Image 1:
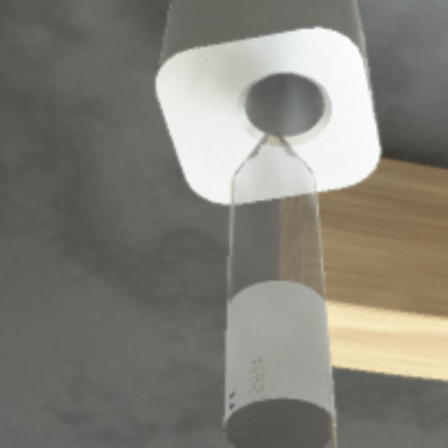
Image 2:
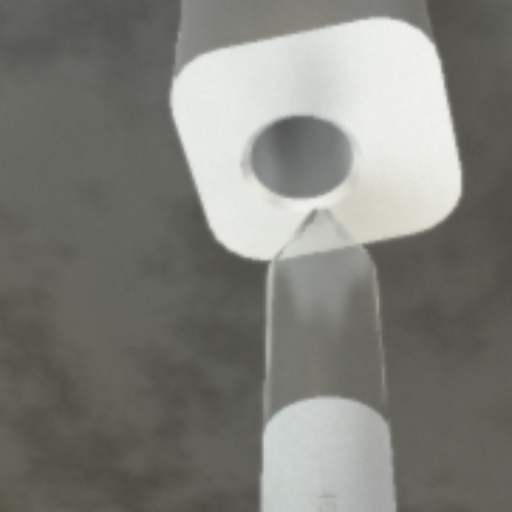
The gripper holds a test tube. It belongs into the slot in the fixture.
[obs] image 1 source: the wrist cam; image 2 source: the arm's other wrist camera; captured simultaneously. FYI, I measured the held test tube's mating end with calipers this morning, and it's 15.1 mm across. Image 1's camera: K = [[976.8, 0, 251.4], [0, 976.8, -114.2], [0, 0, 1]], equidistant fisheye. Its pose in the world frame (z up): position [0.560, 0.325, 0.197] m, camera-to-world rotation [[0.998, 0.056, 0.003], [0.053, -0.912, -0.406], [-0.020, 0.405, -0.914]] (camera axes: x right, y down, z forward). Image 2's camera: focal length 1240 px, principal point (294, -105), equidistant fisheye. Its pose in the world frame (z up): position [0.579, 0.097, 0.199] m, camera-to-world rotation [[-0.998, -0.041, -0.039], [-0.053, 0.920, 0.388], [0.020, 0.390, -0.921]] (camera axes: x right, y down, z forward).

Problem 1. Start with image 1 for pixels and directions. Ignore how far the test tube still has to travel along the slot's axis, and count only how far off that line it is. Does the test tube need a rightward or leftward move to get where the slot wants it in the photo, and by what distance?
Rightward, 2.4 mm
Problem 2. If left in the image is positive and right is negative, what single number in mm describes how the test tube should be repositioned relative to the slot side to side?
-2.4 mm
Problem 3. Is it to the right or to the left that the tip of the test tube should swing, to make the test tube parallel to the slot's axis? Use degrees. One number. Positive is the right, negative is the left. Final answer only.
1
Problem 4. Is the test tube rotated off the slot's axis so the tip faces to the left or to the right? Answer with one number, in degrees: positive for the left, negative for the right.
1
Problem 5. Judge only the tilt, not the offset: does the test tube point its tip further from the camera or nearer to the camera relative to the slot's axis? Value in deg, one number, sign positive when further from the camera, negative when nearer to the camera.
0
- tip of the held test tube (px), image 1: (272, 138)
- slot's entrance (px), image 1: (284, 110)
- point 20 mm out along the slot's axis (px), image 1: (285, 176)
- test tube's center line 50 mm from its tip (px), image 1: (277, 343)
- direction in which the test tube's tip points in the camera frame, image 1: [0.00, -0.40, 0.92]
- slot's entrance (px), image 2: (302, 163)
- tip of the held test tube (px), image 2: (320, 217)
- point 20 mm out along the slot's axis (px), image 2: (305, 244)
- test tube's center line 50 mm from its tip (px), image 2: (327, 477)
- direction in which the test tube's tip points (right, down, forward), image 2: [0.00, -0.40, 0.92]
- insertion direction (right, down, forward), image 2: [-0.02, -0.39, 0.92]
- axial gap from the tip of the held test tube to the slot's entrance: 11.4 mm
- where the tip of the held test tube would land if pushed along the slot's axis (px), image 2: (317, 172)
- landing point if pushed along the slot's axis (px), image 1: (272, 103)
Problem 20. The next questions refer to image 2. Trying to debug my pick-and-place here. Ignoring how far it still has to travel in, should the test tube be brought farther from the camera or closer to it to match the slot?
Closer
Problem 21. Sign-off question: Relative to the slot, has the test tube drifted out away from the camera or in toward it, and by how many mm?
Out away from the camera, 1.9 mm
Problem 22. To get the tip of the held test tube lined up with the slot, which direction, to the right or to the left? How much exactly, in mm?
left, 2.3 mm
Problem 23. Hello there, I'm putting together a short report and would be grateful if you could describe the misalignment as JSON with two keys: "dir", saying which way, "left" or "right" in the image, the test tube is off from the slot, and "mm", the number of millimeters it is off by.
{"dir": "right", "mm": 2.3}
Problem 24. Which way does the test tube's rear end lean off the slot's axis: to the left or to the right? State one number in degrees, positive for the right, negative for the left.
-1
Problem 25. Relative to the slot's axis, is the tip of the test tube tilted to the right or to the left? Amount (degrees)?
right, 1°
